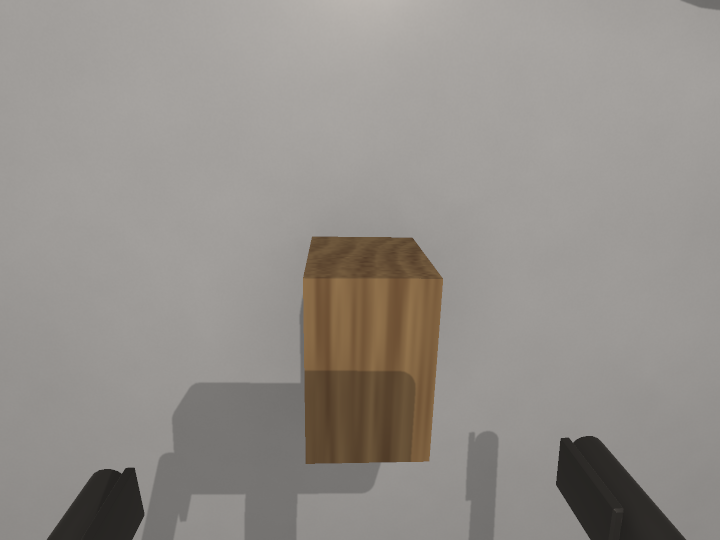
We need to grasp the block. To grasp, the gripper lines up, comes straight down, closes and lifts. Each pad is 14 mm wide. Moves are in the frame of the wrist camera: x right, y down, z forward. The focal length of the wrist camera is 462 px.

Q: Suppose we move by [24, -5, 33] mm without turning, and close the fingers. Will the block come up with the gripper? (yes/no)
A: yes

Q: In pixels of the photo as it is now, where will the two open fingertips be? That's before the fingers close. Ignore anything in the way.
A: [271, 421] and [589, 400]

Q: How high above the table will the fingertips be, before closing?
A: 36 mm

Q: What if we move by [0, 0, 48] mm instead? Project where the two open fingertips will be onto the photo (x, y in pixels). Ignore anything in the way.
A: [208, 422] and [498, 403]

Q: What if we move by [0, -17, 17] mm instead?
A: [170, 397] and [530, 375]
